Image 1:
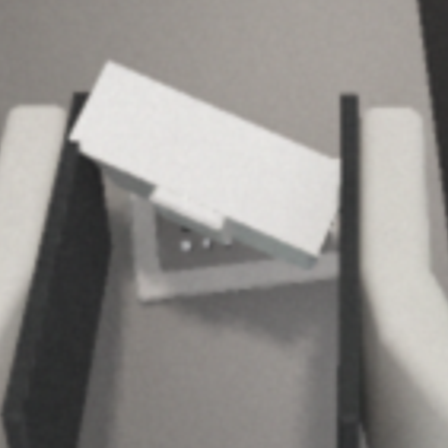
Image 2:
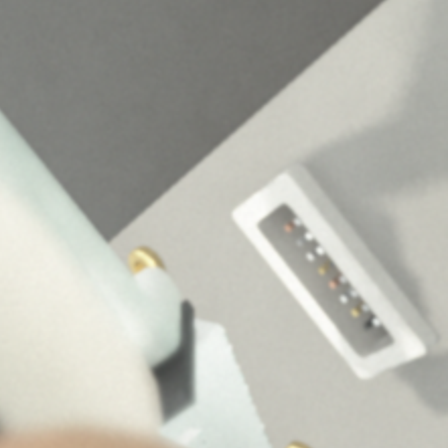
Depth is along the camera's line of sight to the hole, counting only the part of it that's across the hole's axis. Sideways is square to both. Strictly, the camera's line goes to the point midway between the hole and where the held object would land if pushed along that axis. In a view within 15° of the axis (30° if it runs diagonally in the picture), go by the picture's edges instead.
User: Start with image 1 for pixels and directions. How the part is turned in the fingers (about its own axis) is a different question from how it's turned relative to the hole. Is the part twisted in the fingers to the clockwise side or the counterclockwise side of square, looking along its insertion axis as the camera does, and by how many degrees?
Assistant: the clockwise side, 23.6 degrees
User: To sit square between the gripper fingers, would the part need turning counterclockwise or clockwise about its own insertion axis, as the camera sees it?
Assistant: Counterclockwise
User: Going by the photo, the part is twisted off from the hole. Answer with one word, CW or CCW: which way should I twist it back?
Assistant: CCW
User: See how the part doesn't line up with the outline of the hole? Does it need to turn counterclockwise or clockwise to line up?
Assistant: counterclockwise
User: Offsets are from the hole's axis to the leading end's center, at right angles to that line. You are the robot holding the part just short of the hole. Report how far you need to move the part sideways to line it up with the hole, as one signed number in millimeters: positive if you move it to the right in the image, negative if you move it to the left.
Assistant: +2.2 mm
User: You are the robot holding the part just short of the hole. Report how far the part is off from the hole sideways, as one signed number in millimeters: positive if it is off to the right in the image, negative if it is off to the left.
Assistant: -2.2 mm
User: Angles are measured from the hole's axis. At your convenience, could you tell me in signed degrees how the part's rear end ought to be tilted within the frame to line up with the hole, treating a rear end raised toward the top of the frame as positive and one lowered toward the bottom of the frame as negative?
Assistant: -4.0°
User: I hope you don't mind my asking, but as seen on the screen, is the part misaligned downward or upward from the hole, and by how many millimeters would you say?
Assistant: Upward, 1.5 mm
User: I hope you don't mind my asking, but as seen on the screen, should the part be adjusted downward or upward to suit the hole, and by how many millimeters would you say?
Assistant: Downward, 1.5 mm
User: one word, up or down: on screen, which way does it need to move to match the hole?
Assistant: down
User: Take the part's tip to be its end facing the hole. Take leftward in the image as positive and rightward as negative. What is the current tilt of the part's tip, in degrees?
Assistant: -1.5°
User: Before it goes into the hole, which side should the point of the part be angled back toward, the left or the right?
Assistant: It should be angled back toward the left.
